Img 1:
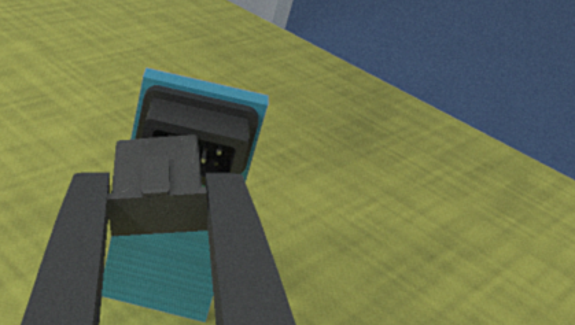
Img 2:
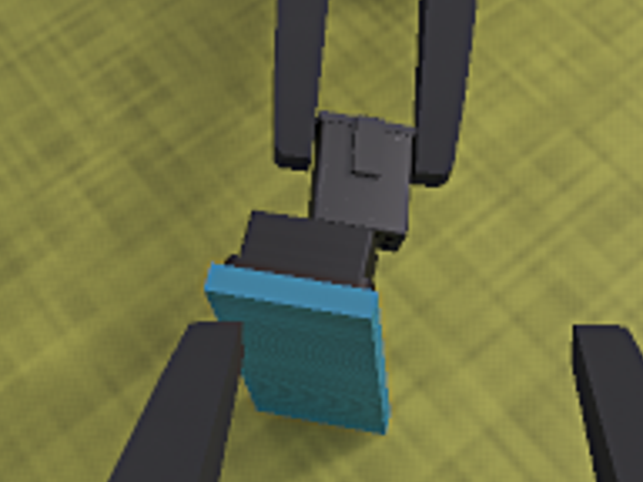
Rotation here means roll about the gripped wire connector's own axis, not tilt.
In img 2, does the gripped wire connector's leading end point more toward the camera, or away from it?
toward
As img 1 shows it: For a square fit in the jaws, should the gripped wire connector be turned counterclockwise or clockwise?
clockwise
